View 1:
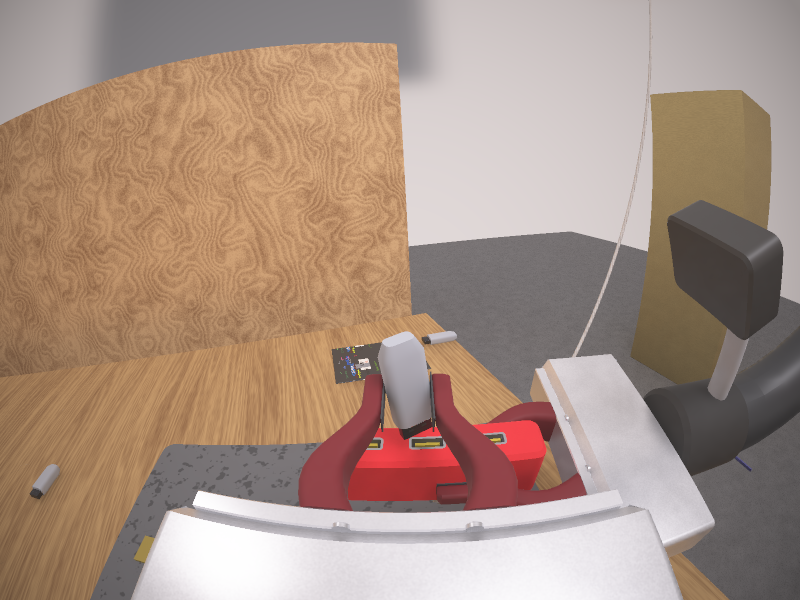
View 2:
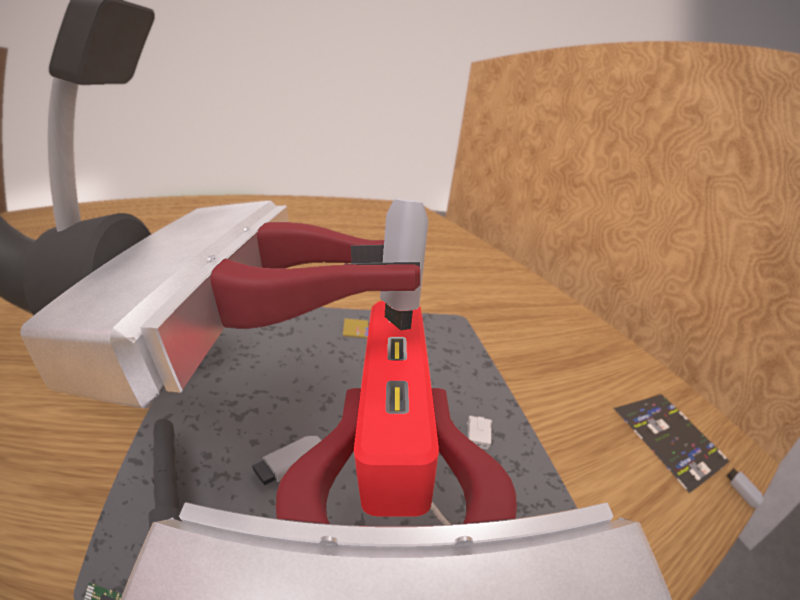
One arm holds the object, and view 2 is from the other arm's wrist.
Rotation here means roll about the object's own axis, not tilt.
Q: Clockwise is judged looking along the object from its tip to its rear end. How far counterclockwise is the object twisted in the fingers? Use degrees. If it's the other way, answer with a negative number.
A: -26.8
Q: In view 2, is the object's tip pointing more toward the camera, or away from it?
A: Away
